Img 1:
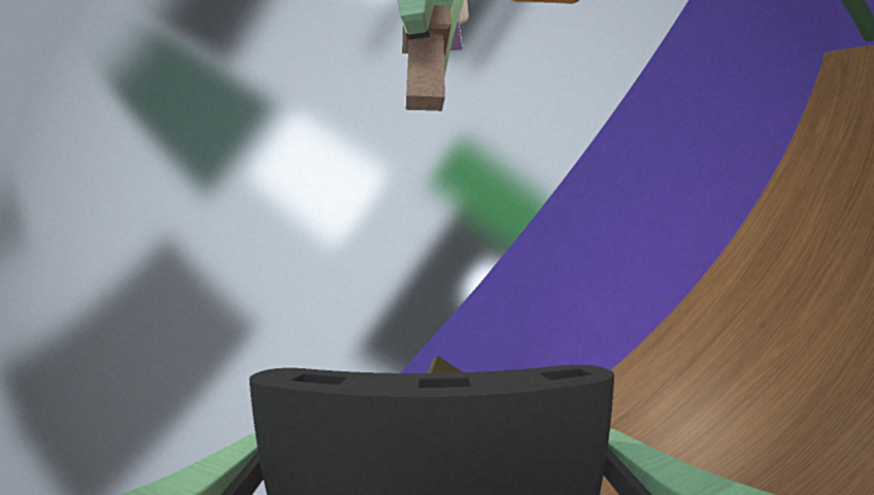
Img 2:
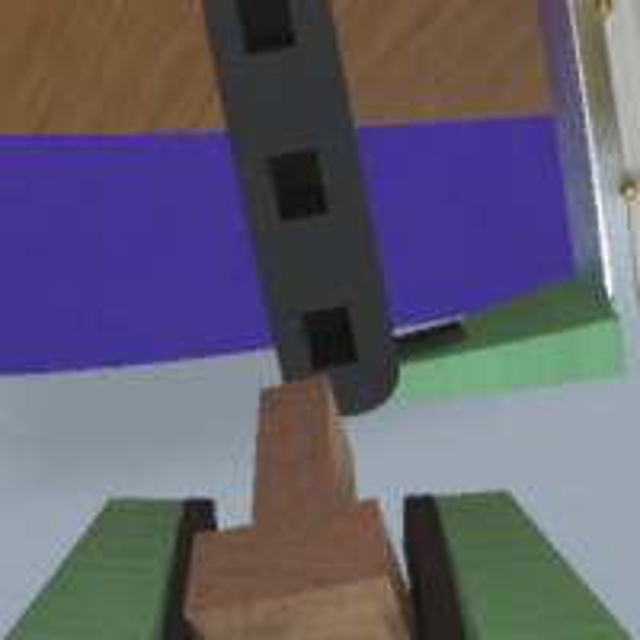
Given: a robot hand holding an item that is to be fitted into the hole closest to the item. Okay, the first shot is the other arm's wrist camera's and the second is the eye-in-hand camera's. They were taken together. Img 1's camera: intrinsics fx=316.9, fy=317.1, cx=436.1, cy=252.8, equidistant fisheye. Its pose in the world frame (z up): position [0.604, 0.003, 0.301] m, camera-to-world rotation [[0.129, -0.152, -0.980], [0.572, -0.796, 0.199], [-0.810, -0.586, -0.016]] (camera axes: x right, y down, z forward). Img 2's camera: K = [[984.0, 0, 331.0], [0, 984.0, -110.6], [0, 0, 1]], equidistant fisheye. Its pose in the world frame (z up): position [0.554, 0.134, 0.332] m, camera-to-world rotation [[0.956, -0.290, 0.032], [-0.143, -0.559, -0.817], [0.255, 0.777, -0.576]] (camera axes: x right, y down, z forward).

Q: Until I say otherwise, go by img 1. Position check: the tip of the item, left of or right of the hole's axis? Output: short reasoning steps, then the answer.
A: Tip at (424, 103), hole at (445, 382)
Gap along the axis ≈ 61.7 mm
Pushed straight in, it lands at (426, 382)
Its miss has a component of 18.8 px left
Scale that way ≈ 5.01 px/mm
Offset = 18.8 / 5.01 = 3.8 mm
Final answer: Left
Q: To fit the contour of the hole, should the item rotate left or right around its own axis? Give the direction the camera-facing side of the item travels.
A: Left
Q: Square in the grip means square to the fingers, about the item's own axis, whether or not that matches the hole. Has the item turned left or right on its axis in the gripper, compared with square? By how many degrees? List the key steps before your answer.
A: Across its tip, its midline runs from (405, 103) to (443, 104)
Square in the fingers, that would run from (406, 106) to (443, 102)
So it's rolled about 15° right
Final answer: 15° right
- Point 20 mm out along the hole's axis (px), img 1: (444, 283)
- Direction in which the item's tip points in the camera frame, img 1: [0.01, 0.99, -0.15]
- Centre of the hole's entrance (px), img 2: (297, 185)
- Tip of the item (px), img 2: (306, 421)
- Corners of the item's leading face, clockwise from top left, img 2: (259, 388), (326, 373), (352, 452), (288, 466)
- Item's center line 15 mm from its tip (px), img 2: (309, 516)
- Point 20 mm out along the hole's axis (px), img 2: (297, 231)
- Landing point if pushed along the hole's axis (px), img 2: (302, 209)
